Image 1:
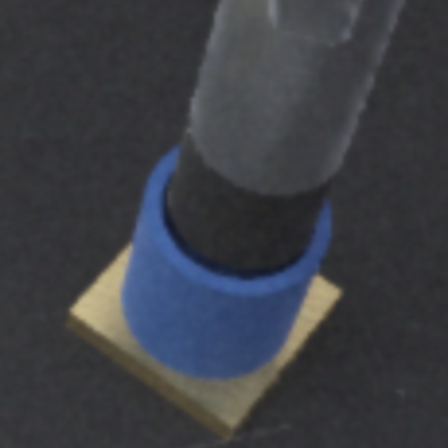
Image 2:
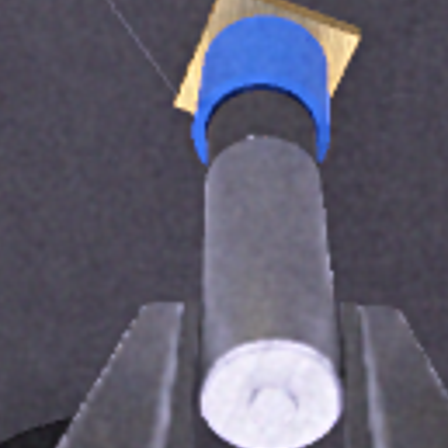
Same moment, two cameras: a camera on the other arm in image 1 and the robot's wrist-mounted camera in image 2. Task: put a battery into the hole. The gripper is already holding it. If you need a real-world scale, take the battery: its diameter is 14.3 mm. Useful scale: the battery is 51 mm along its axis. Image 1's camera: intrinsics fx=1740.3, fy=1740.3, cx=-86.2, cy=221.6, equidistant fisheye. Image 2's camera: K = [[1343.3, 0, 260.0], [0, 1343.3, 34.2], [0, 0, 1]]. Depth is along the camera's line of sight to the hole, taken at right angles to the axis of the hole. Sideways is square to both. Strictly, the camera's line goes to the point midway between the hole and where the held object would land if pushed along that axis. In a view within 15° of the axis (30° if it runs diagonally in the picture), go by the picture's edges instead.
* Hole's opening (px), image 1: (238, 211)
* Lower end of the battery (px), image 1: (241, 209)
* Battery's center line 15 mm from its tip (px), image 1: (275, 108)
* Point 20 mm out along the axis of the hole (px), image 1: (281, 83)
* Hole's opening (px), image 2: (261, 133)
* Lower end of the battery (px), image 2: (261, 136)
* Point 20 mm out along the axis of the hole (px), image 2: (255, 220)
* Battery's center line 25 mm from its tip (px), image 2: (265, 249)
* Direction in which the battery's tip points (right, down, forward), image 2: [-0.02, -0.45, 0.89]
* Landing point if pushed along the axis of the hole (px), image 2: (261, 134)
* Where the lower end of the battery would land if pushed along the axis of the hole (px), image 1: (240, 212)
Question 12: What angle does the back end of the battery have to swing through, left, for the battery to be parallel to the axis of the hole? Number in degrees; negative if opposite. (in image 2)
3
